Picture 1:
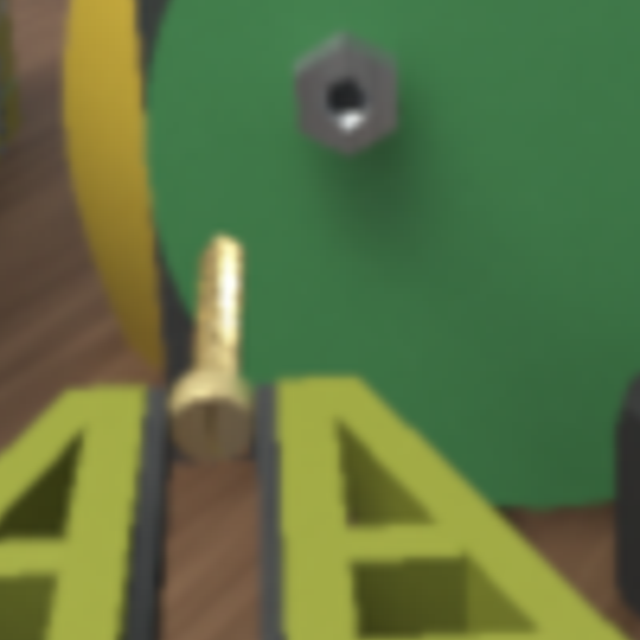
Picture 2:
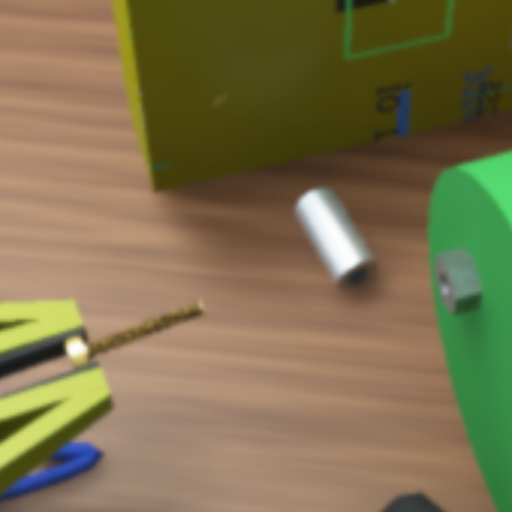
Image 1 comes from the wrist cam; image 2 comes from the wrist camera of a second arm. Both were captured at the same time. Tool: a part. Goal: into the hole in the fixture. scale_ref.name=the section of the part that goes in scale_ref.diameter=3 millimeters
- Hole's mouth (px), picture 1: (346, 100)
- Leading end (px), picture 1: (223, 256)
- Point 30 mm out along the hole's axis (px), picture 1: (338, 214)
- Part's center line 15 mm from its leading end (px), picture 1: (216, 365)
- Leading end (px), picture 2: (203, 307)
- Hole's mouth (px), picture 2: (444, 285)
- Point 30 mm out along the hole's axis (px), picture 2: (270, 334)
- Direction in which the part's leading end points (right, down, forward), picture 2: [0.93, -0.36, 0.06]
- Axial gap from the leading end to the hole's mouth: 38.9 mm
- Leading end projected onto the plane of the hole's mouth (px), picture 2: (428, 245)
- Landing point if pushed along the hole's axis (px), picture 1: (256, 101)
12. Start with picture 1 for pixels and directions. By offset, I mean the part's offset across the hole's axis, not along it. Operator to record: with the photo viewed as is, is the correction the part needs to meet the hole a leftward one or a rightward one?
Rightward
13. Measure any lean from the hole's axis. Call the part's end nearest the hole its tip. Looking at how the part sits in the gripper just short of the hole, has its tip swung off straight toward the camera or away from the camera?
Its tip has swung 7° toward the camera.
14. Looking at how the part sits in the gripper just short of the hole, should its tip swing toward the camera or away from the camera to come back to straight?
Its tip should swing 7° away from the camera.
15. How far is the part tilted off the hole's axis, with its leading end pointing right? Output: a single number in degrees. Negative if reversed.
-3
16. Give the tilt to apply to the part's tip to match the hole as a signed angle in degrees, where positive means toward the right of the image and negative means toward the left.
+3°
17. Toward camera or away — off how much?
1.2 mm away from the camera.
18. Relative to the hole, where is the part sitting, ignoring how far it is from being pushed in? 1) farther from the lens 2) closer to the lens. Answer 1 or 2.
1
